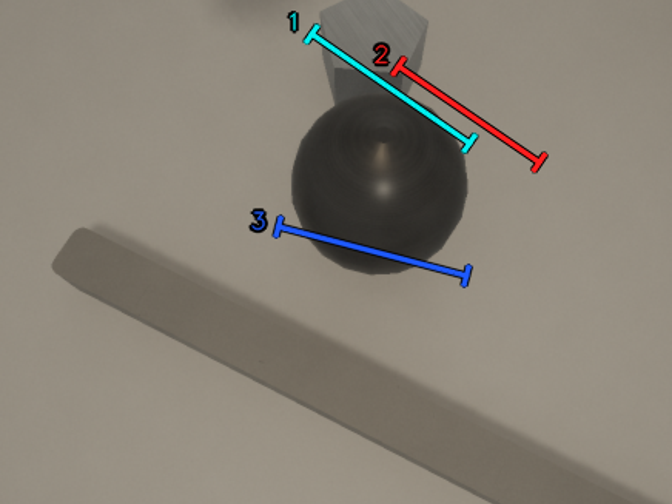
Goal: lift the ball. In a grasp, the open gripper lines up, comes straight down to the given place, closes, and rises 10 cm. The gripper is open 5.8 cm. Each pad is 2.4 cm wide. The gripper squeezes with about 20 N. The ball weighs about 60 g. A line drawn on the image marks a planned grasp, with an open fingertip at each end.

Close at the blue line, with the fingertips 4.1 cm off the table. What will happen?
It slips out as the fingers close.
